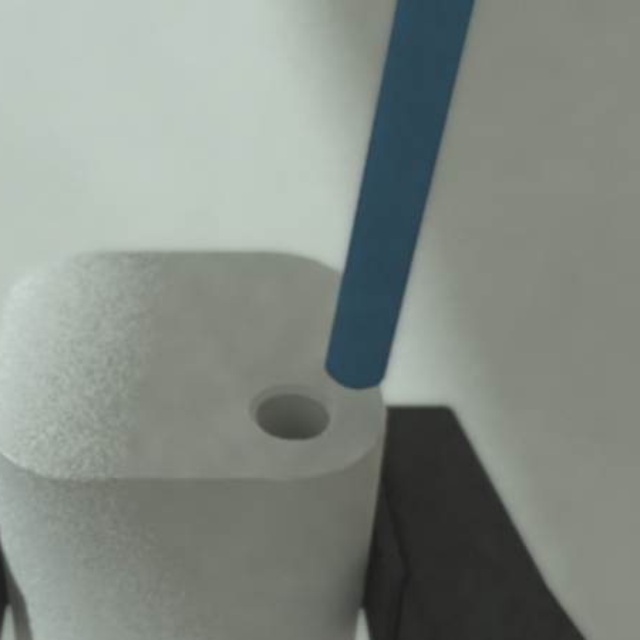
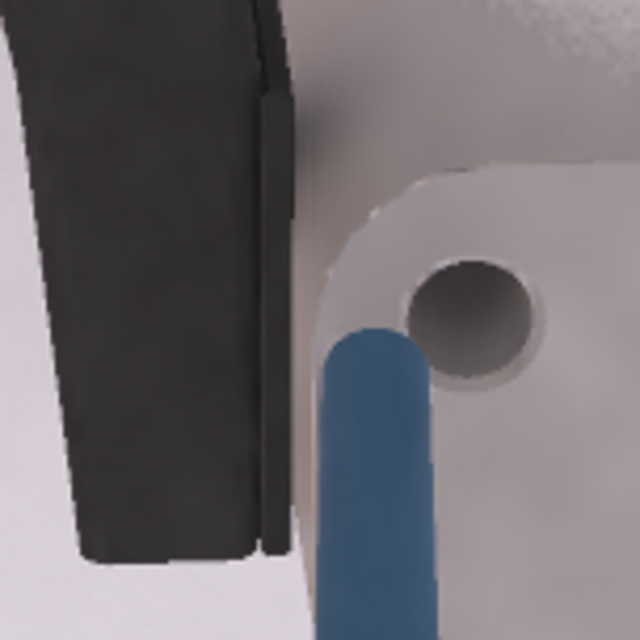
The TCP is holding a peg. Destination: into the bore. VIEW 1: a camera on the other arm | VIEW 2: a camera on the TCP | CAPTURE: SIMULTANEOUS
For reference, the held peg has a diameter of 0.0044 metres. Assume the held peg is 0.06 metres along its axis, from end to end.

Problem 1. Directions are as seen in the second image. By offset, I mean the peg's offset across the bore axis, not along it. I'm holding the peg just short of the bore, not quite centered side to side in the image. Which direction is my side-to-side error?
Leftward.

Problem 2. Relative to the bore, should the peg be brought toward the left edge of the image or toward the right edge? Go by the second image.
It should be brought toward the right edge.

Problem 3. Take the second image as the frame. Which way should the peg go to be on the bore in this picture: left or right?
right

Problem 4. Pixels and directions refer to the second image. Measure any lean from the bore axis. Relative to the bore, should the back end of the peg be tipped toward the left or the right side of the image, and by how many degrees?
Toward the right side, 5 degrees

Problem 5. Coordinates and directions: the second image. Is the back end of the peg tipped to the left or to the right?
left

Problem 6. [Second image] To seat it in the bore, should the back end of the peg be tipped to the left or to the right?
right
